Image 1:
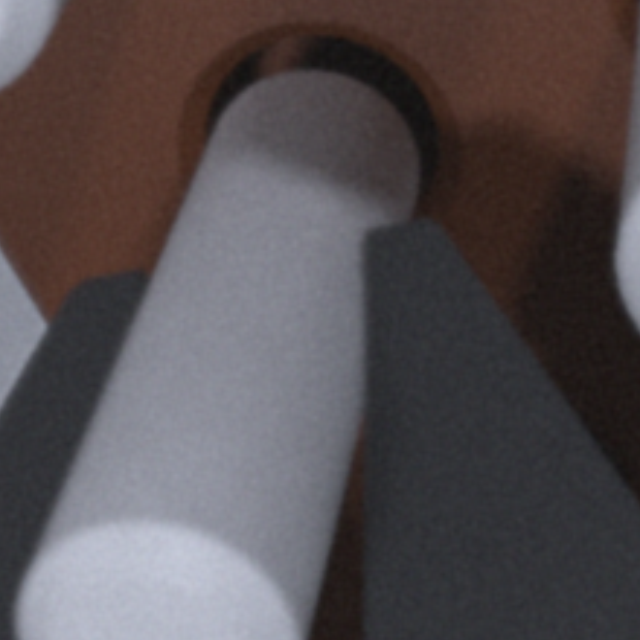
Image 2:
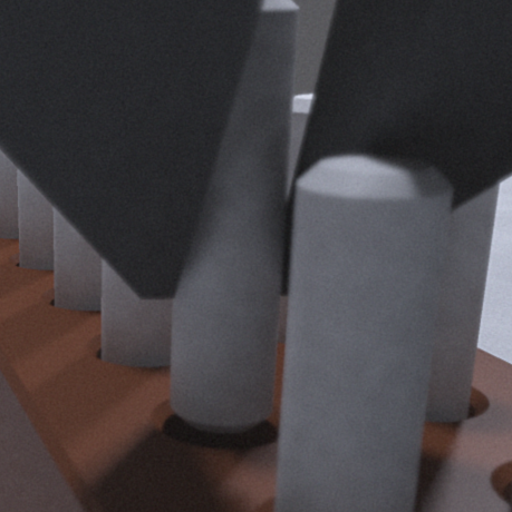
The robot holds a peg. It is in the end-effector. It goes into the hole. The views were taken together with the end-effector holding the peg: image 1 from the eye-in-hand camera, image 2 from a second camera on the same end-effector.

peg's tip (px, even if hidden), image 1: (317,155)
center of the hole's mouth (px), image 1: (317,155)
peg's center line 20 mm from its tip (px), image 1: (254,347)
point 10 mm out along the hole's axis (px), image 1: (288,244)
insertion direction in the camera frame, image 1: [0.22, -0.53, 0.82]
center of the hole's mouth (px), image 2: (219,419)
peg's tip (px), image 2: (220,417)
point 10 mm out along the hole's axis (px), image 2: (223,332)
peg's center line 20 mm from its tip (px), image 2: (228,239)
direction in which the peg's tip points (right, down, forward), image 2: [0.03, 0.95, 0.32]
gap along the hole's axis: 0.0002 m
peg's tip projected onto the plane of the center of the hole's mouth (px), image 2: (220,418)
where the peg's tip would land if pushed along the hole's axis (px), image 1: (318,154)
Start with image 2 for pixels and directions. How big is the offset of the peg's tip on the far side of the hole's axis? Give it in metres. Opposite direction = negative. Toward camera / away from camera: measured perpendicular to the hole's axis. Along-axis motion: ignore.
0.0000
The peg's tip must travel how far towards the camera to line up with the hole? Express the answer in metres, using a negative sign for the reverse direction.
0.0000
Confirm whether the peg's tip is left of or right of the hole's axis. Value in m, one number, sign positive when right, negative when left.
0.0000
